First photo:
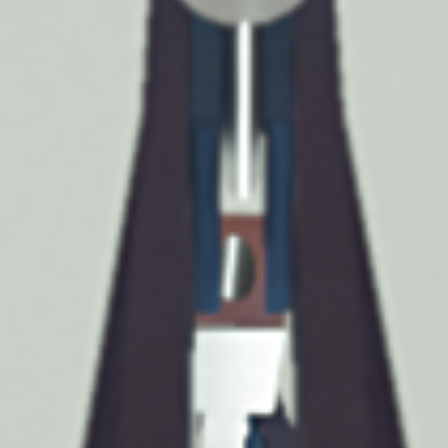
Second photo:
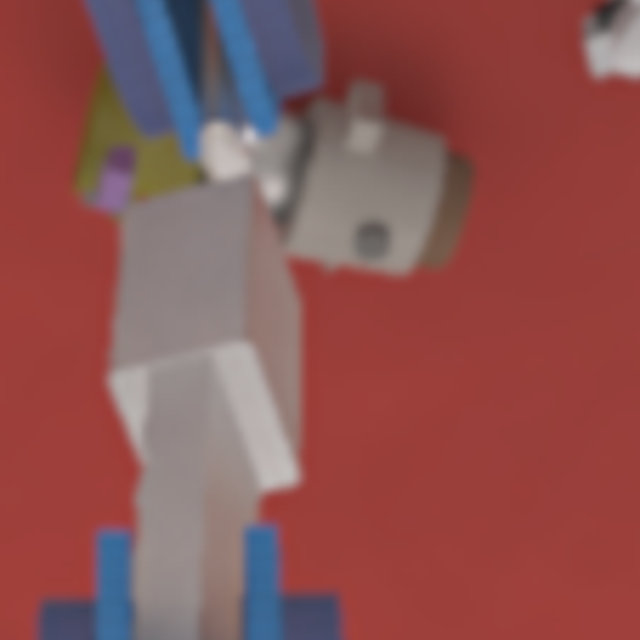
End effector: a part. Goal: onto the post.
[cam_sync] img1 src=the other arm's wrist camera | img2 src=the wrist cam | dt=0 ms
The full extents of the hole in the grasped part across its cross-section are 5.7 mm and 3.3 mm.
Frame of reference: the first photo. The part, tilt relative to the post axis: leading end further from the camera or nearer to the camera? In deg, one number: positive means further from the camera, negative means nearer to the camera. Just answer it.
-1
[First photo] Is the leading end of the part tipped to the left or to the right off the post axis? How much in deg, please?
right, 3°
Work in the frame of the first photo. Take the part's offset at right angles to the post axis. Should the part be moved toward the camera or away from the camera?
away from the camera
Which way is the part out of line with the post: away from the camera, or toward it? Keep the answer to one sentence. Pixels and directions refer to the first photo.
It is out of line toward the camera.
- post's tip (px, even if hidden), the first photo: (241, 172)
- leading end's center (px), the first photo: (235, 269)
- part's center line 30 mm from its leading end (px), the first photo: (220, 417)
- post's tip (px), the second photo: (224, 163)
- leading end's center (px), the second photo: (213, 257)
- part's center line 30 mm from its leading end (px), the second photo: (196, 598)
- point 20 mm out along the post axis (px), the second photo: (230, 354)
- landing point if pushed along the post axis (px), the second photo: (210, 144)
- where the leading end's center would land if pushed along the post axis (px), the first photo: (235, 191)
